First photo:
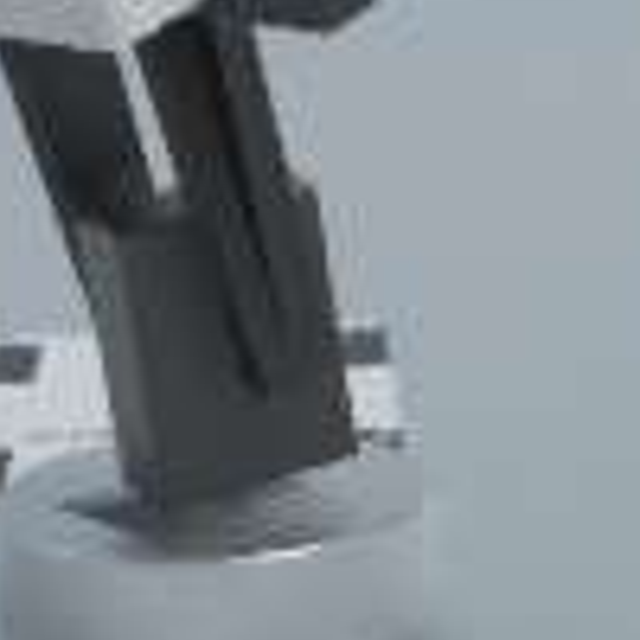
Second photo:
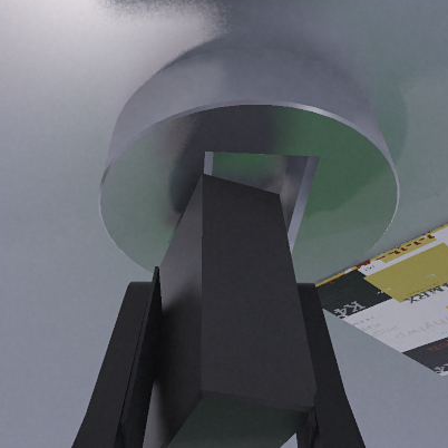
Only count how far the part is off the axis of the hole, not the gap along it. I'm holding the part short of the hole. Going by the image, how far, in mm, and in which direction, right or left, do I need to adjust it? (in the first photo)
6.9 mm, left

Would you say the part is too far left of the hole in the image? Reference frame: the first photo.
No

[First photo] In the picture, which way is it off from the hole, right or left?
right

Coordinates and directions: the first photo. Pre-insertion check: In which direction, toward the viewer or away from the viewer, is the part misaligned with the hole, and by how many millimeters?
Toward the viewer, 5.4 mm

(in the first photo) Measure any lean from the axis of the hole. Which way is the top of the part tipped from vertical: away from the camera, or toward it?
toward

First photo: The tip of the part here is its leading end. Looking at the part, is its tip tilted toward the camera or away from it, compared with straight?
away

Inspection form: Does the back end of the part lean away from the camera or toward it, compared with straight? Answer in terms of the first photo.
The back end leans 4° toward the camera.

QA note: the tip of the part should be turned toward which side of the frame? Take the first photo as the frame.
Left

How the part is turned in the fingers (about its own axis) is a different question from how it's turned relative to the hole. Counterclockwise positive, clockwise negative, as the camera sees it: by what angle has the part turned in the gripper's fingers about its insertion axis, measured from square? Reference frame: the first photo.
-21°

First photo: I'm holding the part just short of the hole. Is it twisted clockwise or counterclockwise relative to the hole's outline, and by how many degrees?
Clockwise, 17 degrees.

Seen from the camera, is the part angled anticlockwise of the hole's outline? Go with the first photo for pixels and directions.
No
